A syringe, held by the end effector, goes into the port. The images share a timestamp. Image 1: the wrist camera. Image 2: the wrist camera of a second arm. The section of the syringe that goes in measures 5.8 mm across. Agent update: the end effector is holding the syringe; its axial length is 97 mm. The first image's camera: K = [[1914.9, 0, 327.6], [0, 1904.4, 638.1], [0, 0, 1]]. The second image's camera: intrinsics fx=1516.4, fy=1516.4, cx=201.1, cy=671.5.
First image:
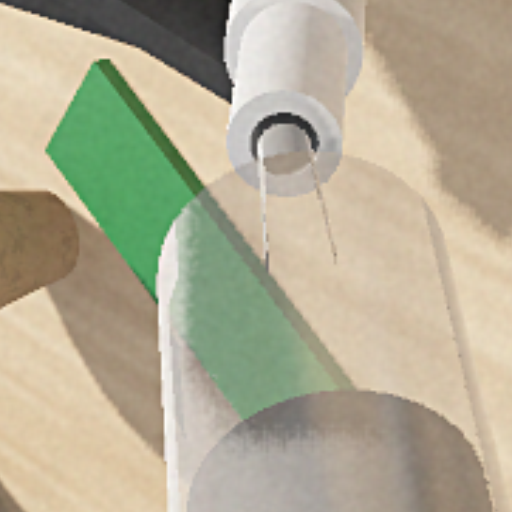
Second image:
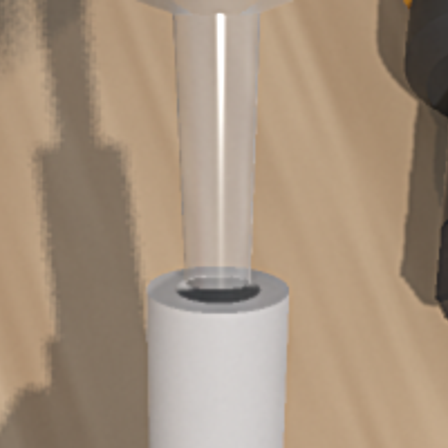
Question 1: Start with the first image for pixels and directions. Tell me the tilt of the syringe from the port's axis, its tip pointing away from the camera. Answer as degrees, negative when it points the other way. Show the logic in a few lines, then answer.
Tip at x=284, y=147
30 mm back along its center line: x=314, y=349
If it were straight, that would be at x=265, y=331
The difference has a component of 14.4 px away from the camera
At about 11.1 px/mm, that's 14.4 / 11.1 = 1.3 mm
Its rear end leans asin(1.3 / 30) = 2° that way, so its tip points toward the camera
Answer: -2
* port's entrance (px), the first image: x=284, y=144
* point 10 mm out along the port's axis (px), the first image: x=278, y=200
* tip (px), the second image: x=217, y=282
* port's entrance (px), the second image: x=217, y=289
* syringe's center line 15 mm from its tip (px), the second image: x=216, y=56
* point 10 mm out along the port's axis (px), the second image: x=219, y=145
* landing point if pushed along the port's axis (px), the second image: x=217, y=289
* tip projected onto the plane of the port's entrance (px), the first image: x=284, y=144

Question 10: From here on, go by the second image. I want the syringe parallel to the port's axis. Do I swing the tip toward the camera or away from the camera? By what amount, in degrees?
away, 8°

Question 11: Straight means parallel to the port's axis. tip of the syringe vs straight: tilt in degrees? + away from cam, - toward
-8°
